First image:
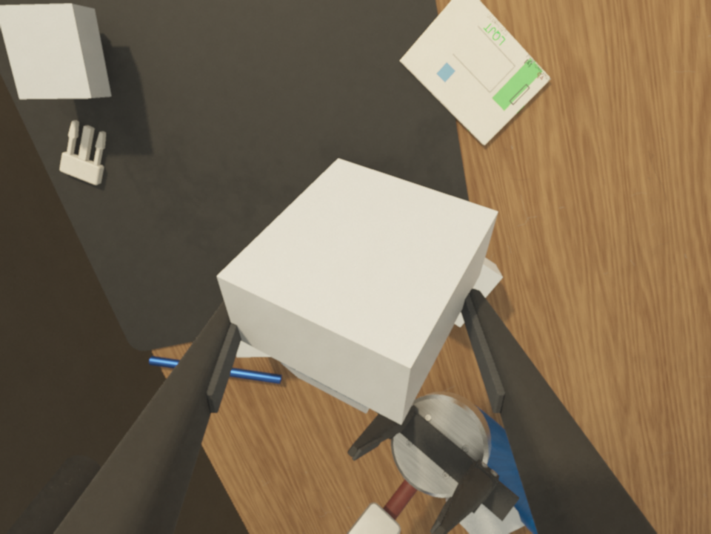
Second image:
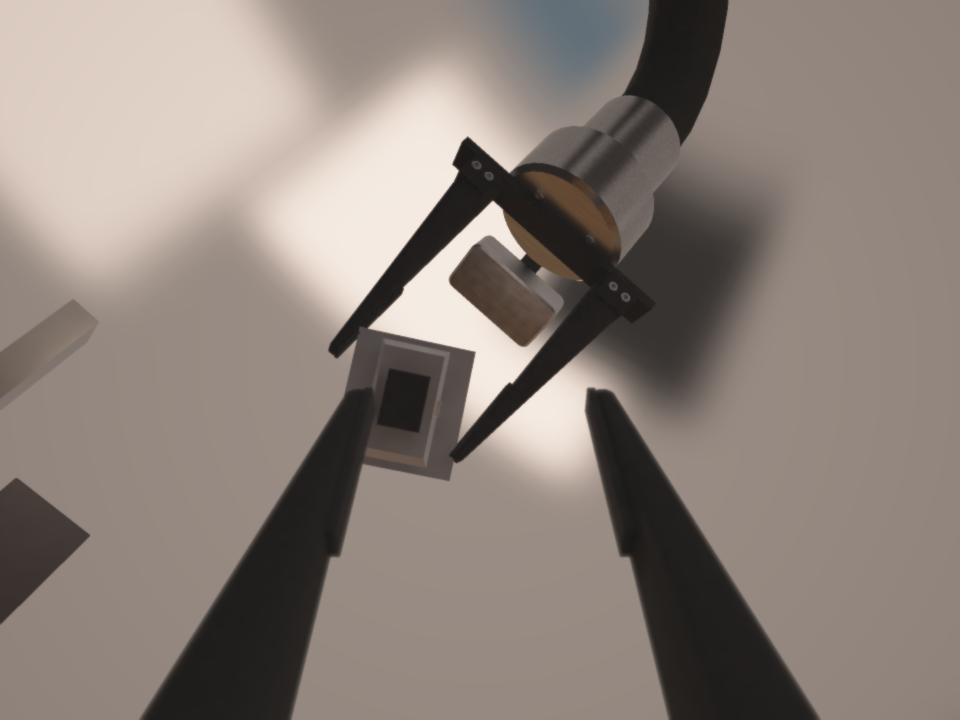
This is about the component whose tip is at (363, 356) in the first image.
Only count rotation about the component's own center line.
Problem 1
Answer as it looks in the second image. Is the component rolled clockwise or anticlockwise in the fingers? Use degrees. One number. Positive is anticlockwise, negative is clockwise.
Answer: 30
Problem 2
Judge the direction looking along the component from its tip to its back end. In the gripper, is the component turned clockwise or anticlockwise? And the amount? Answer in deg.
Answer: anticlockwise, 30°
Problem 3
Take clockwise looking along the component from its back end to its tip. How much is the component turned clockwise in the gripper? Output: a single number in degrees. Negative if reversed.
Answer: 30
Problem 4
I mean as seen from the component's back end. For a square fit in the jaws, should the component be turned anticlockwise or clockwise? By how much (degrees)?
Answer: anticlockwise, 30°
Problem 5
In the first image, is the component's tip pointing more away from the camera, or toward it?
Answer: away
